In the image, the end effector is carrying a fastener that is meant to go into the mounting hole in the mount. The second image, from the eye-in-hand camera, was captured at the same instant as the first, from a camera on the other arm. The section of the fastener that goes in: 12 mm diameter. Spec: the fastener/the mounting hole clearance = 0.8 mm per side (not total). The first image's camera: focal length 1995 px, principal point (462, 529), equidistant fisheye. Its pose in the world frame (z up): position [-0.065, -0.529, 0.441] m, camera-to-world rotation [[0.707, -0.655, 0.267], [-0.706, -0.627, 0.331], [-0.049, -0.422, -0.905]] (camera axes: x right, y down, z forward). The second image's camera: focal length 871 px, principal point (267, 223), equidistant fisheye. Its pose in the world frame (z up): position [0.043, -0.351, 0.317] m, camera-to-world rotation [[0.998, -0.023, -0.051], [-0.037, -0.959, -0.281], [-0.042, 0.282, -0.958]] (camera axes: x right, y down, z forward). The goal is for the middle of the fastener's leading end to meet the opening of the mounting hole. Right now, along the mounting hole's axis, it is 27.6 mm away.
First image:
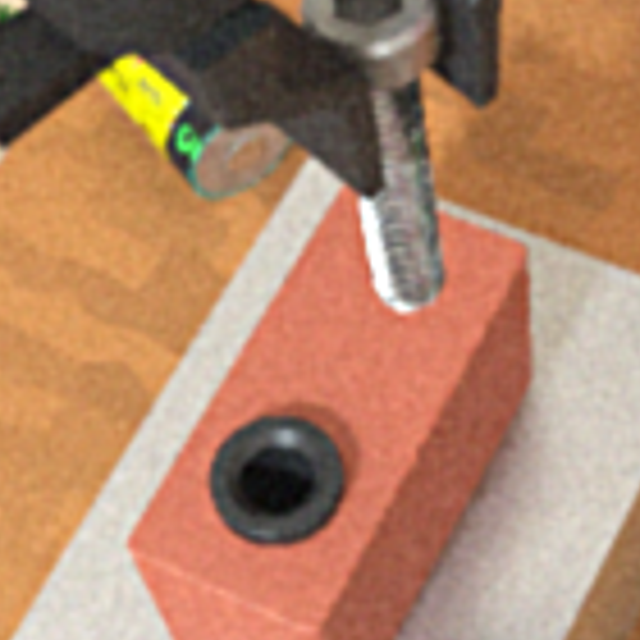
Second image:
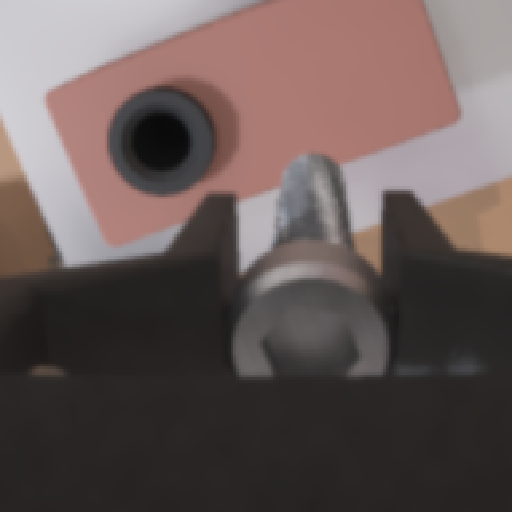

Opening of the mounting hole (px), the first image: (275, 473)
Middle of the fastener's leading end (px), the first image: (410, 281)
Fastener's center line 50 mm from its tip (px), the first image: (382, 100)
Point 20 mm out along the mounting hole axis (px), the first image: (259, 419)
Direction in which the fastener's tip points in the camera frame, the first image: [0.06, 0.42, 0.91]
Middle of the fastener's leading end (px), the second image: (312, 183)
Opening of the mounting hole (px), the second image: (159, 143)
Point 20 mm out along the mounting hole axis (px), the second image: (143, 163)
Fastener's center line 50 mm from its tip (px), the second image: (311, 275)
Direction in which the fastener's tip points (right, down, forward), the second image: [0.05, -0.28, 0.96]
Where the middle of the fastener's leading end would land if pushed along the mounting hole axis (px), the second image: (311, 152)
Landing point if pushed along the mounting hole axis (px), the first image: (421, 364)
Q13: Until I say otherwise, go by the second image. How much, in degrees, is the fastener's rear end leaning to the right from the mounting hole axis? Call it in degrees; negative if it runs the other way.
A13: -1
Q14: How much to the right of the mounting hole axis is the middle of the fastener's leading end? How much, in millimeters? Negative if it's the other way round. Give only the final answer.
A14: 33
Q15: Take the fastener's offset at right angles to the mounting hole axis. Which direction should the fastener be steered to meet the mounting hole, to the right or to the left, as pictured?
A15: It should be steered to the left.
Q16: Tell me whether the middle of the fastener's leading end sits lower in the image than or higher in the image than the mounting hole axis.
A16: Lower
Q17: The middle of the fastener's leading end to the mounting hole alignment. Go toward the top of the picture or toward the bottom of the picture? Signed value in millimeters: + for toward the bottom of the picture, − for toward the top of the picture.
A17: -2
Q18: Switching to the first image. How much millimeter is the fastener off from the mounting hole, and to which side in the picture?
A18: 29 mm to the right
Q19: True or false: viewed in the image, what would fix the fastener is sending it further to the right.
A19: False
